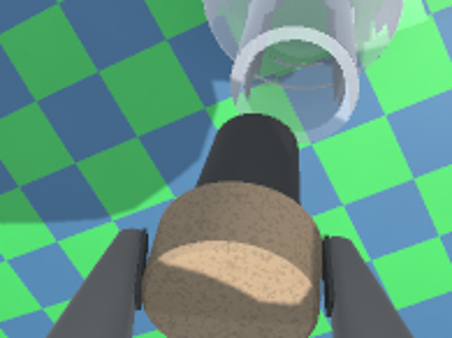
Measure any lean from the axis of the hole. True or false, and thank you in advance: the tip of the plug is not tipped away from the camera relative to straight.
True
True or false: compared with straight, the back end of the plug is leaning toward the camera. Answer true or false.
false
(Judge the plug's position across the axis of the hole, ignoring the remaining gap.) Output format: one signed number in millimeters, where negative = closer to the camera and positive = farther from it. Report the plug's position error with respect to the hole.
12
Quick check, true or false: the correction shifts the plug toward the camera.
True
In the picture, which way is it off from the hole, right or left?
left
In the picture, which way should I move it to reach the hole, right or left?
right
